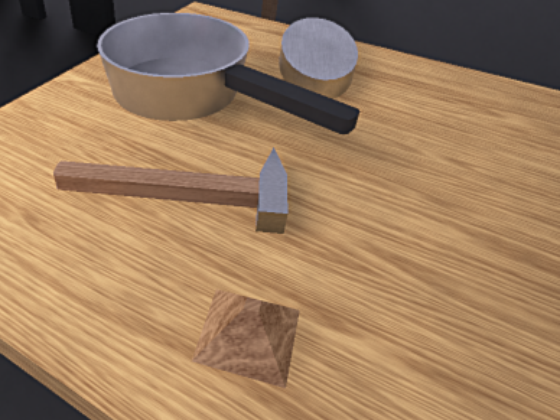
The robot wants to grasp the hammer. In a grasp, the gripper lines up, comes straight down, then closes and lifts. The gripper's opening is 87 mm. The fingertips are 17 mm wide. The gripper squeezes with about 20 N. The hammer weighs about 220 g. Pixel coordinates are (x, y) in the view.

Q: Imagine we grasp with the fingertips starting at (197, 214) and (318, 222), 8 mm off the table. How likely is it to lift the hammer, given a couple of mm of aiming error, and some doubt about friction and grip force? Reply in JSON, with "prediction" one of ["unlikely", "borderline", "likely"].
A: {"prediction": "likely"}
